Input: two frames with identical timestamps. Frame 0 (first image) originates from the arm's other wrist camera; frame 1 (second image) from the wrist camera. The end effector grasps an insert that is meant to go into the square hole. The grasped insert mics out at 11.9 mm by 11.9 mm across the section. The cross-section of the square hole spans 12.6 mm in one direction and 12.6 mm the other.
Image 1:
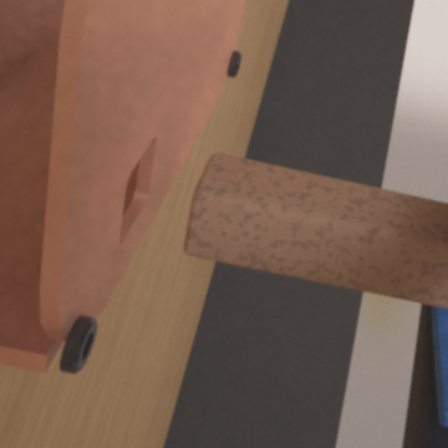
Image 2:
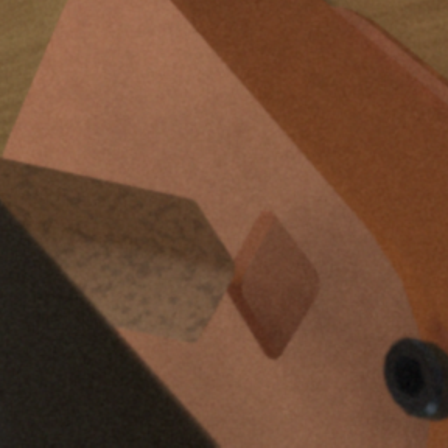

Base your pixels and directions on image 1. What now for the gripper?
It's lined up and straight, so guide it straight in.
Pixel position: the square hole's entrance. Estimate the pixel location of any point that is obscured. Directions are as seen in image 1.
(138, 189)
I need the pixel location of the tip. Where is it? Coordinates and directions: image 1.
(197, 201)
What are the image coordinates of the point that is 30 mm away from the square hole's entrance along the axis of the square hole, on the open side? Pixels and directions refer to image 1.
(335, 231)
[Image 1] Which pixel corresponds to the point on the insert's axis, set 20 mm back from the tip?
(328, 229)
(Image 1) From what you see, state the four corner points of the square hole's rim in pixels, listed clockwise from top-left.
(157, 132), (147, 199), (118, 250), (127, 177)
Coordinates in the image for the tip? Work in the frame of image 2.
(196, 269)
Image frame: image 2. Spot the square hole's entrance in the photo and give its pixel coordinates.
(269, 282)
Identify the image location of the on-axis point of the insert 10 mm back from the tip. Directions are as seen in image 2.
(113, 252)
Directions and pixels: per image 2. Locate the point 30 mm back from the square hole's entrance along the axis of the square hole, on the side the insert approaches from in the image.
(20, 229)
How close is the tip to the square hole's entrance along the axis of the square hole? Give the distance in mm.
8.9 mm
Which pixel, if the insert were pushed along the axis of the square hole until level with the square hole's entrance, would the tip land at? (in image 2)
(269, 285)
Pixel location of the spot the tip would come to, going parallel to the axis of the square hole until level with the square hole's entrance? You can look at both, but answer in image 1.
(138, 188)
